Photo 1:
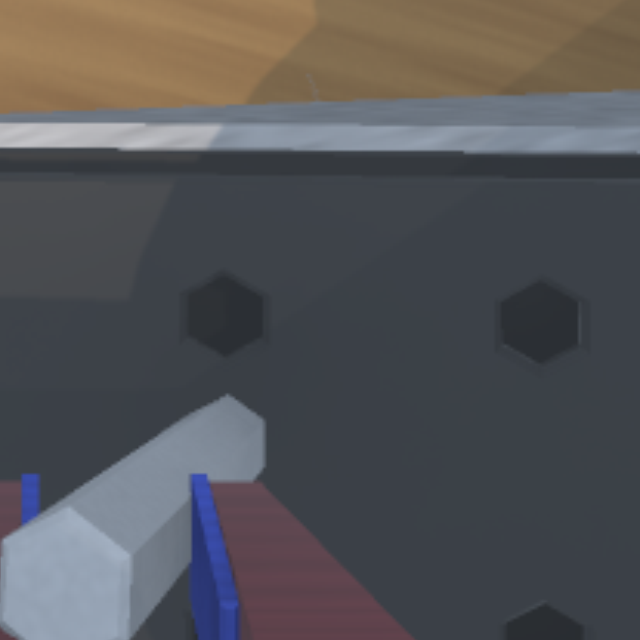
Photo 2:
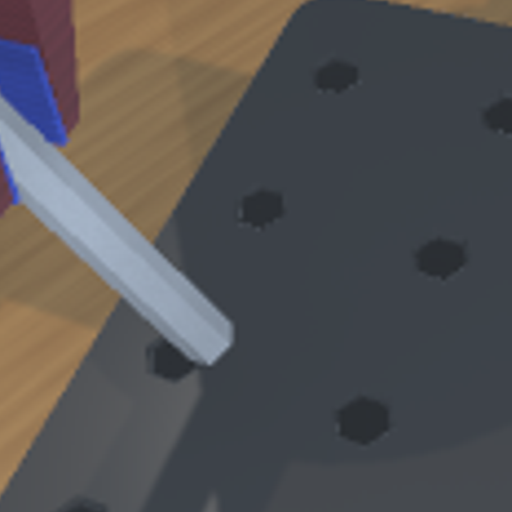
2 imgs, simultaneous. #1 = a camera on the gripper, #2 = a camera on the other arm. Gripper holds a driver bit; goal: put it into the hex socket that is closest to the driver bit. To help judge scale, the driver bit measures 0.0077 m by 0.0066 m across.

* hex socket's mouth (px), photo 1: (224, 320)
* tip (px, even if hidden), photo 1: (227, 439)
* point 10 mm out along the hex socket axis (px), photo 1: (226, 362)
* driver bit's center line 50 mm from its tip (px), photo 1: (126, 532)
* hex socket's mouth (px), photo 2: (174, 355)
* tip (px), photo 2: (212, 343)
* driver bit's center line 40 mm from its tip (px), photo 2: (45, 182)
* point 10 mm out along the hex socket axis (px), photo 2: (159, 316)
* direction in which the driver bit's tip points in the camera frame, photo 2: [0.51, 0.59, 0.63]
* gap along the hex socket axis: 7 mm
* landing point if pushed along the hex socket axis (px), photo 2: (222, 371)
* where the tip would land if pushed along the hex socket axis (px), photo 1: (226, 404)

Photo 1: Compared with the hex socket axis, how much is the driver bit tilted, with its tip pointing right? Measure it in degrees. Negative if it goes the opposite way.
+7

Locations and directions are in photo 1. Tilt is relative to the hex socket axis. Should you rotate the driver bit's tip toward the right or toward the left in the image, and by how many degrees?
Toward the left, 7°

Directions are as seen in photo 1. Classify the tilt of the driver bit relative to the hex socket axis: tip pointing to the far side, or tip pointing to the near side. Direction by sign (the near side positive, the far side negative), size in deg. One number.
-18

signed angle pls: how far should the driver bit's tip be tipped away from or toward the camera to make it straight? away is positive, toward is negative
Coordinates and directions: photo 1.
-18°

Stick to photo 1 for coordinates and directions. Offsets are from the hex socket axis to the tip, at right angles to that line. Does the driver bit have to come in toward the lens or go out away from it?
in

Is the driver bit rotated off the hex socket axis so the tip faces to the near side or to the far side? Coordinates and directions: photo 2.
near side

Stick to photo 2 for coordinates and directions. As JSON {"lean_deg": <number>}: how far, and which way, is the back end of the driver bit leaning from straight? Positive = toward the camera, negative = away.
{"lean_deg": -8}
